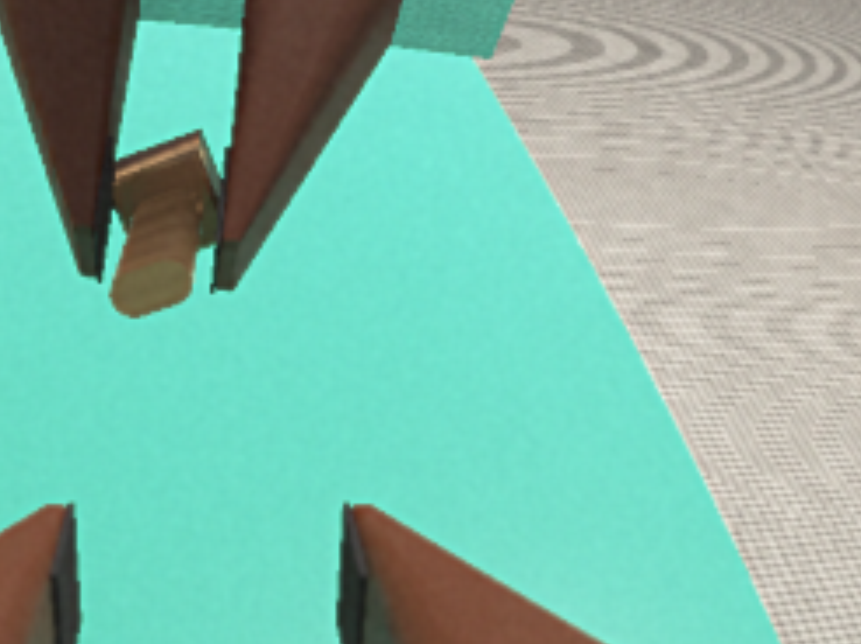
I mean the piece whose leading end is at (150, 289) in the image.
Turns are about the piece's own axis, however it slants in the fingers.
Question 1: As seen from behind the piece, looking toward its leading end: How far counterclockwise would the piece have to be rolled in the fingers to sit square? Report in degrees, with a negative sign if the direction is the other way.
+26.3
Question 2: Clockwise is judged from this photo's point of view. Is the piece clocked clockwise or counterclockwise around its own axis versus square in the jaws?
Counterclockwise
